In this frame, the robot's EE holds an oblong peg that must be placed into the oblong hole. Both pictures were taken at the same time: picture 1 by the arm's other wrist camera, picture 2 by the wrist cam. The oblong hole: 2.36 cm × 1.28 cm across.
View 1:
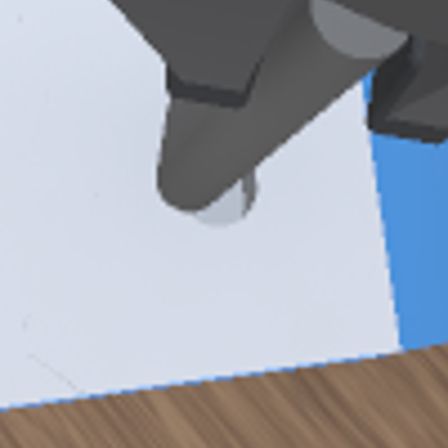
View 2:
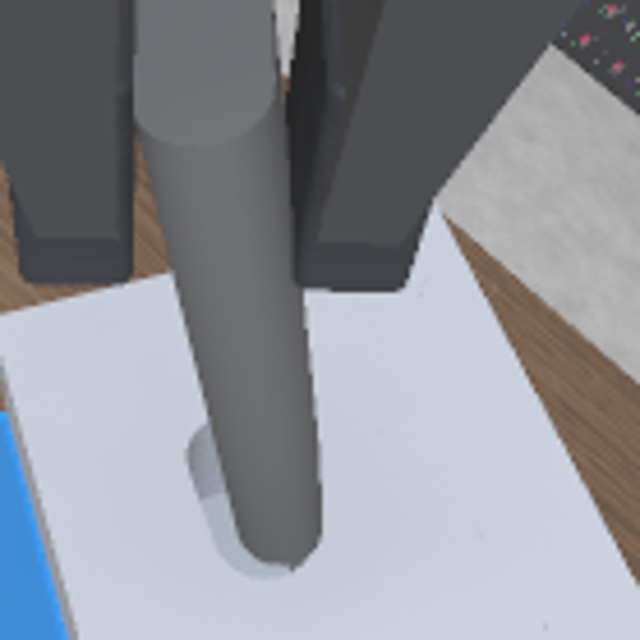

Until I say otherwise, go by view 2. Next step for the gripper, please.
Swing the oblong peg's back end 6.4° right and 5.8° away from the camera, pivoting on its tip. Turn it 17.6° counterclockwise, as seen from its back end. Move the oblong peg 3.5 mm left. Then push it straight in.
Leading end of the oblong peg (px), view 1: (194, 147)
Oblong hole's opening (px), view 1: (213, 155)
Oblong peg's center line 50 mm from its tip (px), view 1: (267, 67)
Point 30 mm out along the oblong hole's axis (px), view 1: (227, 126)
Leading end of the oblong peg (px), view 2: (278, 482)
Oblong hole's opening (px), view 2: (248, 494)
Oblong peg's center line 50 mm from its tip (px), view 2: (246, 299)
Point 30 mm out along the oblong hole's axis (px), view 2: (260, 378)
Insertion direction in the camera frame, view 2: [0.05, 0.60, 0.80]
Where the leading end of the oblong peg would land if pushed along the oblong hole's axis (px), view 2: (276, 496)
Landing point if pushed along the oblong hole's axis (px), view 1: (193, 150)
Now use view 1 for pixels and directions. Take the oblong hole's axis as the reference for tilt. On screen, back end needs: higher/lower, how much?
Lower, 3.5°
